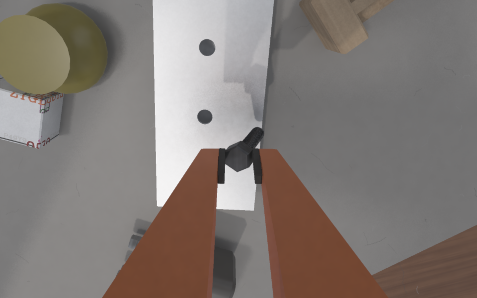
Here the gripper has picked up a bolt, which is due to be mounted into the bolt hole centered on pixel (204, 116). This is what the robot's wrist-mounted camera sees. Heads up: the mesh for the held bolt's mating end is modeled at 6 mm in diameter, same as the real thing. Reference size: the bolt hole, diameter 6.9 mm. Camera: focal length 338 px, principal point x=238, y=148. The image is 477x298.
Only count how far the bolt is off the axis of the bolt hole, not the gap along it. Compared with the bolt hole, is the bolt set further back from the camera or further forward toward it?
Further back

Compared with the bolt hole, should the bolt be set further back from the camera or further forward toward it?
Further forward

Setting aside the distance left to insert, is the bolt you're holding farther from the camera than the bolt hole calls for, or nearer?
Farther

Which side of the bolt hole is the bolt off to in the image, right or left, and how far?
Right, 23 mm

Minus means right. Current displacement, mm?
-23 mm

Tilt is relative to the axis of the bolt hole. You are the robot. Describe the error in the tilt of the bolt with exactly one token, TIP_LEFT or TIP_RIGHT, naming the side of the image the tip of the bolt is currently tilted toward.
TIP_RIGHT

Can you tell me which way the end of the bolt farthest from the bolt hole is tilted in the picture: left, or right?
Left

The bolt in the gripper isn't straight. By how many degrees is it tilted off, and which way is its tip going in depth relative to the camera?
2°, tip toward the camera
